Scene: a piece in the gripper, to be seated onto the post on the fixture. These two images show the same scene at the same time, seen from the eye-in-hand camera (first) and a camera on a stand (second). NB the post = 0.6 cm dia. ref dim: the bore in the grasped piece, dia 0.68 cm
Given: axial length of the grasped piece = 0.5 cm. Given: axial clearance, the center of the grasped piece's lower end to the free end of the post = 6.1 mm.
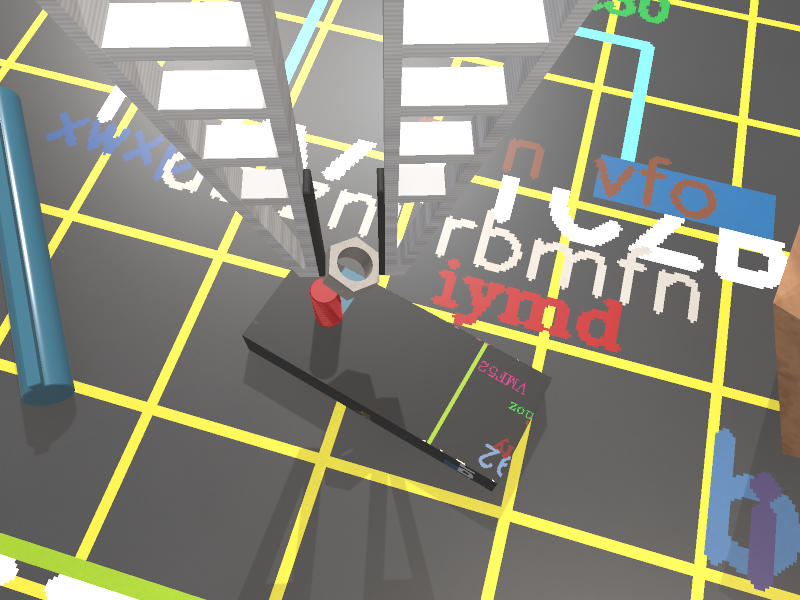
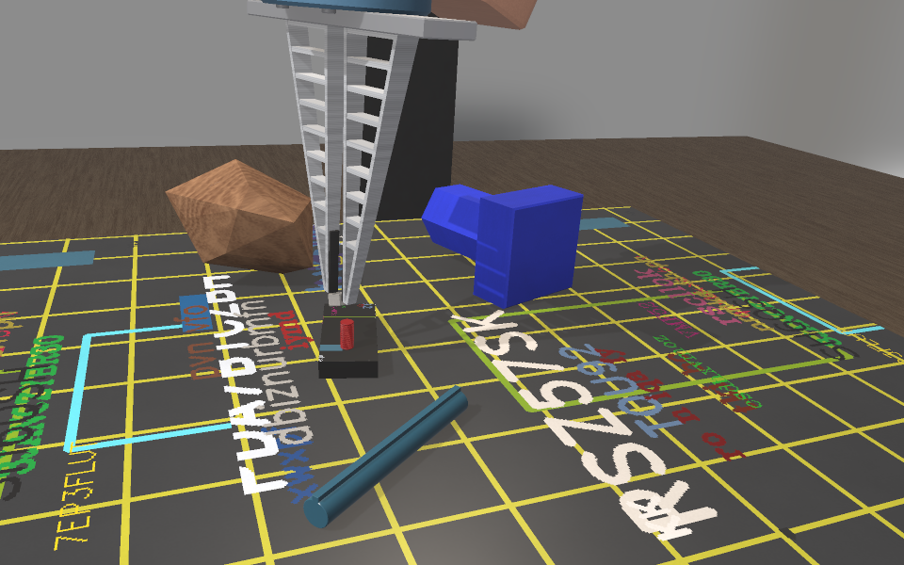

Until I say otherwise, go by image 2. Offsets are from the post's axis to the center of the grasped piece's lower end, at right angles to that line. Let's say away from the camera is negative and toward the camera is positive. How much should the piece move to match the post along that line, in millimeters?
+4 mm

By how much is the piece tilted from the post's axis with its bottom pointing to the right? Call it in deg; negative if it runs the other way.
5

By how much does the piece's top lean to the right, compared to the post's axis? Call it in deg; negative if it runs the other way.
-5

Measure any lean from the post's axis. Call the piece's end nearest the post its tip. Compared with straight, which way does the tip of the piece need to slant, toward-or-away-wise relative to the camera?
Away from the camera

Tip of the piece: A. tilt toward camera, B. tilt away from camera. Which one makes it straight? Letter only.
B
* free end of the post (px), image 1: [324, 289]
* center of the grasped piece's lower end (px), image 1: [347, 273]
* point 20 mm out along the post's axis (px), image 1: [314, 238]
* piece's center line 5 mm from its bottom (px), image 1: [354, 264]
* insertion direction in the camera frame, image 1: [-0.02, 0.43, 0.90]
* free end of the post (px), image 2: [347, 321]
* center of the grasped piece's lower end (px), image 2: [340, 304]
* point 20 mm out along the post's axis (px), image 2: [347, 278]
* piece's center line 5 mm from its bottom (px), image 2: [339, 293]
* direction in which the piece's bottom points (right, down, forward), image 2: [0.08, 0.99, 0.07]
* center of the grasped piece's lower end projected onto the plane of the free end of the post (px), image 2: [340, 317]
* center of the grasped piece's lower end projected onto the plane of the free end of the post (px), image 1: [349, 288]

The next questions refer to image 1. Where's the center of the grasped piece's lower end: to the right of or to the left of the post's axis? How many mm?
right, 5 mm

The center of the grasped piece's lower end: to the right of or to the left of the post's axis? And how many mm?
right, 5 mm
